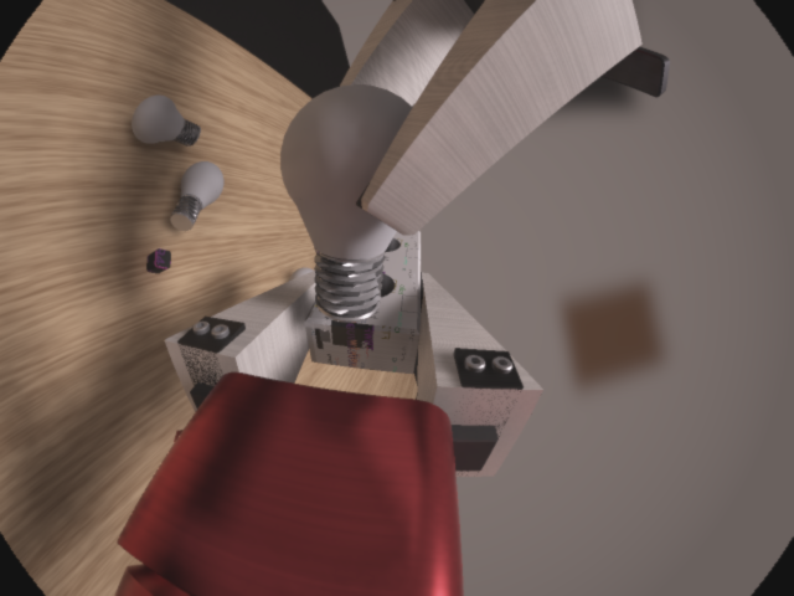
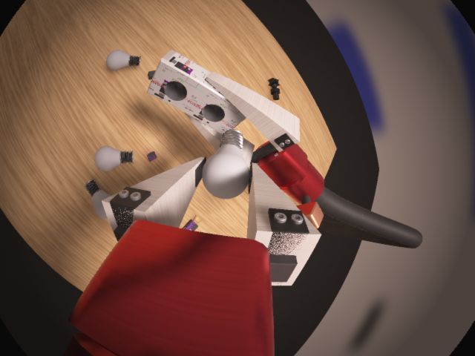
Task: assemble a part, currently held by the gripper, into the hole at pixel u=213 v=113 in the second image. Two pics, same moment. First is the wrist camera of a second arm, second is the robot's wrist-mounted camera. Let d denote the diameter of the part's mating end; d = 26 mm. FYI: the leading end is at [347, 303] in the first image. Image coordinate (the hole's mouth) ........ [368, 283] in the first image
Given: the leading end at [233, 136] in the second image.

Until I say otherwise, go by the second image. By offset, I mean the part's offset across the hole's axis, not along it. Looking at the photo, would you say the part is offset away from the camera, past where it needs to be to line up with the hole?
Yes

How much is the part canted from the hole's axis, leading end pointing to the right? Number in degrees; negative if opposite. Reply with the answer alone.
1

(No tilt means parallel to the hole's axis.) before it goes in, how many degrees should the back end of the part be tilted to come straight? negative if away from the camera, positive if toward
-4°

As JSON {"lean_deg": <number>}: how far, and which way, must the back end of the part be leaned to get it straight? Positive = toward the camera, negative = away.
{"lean_deg": -4}

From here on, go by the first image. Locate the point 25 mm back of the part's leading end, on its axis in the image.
[350, 245]

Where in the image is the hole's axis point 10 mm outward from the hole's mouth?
[369, 266]

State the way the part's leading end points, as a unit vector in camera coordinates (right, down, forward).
[-0.13, 0.83, 0.54]

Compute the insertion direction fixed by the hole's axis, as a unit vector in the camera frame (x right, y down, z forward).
[-0.07, 0.82, 0.57]

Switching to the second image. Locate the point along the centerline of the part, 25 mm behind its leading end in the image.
[230, 152]

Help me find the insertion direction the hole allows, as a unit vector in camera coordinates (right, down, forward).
[0.12, -0.87, 0.48]

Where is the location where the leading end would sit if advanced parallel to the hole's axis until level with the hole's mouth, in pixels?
[234, 129]

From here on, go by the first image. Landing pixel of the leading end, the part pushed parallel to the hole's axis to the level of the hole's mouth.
[348, 326]
